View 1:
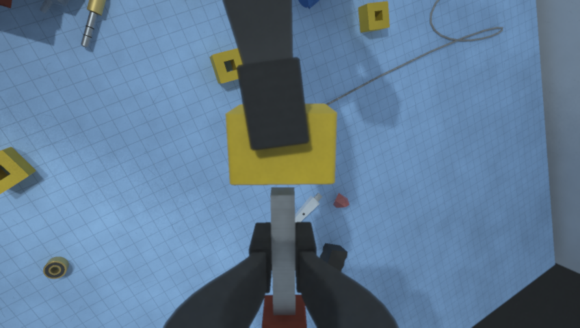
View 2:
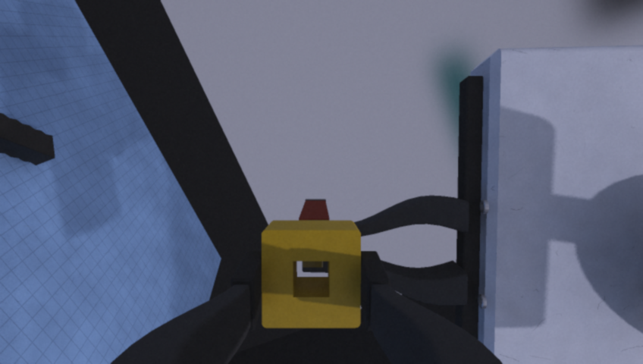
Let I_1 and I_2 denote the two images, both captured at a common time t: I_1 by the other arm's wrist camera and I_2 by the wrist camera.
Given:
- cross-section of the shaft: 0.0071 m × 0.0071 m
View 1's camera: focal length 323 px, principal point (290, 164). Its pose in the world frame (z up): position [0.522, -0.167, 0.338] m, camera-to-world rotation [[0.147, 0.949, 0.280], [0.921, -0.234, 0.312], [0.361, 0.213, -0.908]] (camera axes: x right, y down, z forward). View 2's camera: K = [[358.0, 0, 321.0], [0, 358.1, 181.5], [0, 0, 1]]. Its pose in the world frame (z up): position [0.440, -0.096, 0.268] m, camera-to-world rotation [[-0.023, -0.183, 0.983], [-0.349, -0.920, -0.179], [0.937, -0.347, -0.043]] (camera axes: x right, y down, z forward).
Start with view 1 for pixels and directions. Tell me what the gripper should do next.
It's lined up and straight, so push it straight on.
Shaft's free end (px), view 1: (282, 191)
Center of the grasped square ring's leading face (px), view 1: (282, 170)
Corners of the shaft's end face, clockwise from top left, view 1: (271, 187), (294, 187), (294, 195), (270, 195)
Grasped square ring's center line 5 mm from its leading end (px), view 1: (282, 153)
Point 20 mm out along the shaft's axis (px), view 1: (281, 125)
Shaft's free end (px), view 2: (312, 256)
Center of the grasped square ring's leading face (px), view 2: (312, 261)
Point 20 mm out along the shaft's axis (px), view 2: (311, 274)
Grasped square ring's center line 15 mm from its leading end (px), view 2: (311, 275)
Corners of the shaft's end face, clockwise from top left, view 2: (302, 246), (323, 246), (323, 267), (302, 267)
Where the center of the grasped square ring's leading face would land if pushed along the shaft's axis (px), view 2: (312, 256)
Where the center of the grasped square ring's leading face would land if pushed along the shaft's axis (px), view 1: (283, 191)
